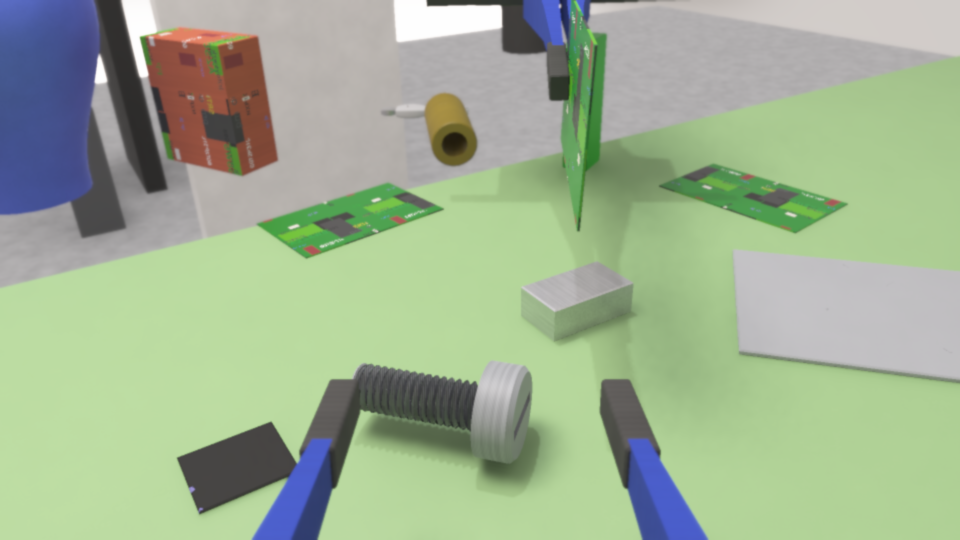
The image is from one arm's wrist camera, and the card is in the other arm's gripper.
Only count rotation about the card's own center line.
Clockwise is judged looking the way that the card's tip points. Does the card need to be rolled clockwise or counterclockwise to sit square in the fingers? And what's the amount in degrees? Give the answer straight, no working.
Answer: clockwise, 3 degrees
